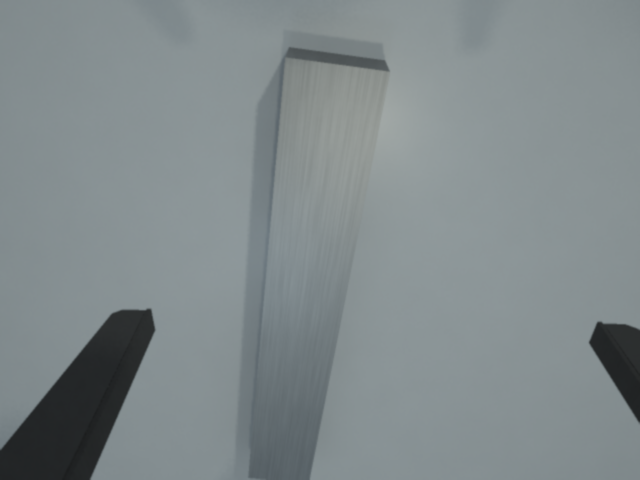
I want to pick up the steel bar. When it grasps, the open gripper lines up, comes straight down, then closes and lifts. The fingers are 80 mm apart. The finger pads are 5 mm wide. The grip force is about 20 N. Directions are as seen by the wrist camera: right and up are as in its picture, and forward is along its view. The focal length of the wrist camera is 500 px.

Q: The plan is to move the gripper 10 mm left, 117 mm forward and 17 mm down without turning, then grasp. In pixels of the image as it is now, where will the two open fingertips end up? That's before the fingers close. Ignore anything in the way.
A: (222, 314) and (414, 320)

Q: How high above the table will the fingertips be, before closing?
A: 6 mm

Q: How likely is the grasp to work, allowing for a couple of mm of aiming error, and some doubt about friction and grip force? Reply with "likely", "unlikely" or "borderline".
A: likely
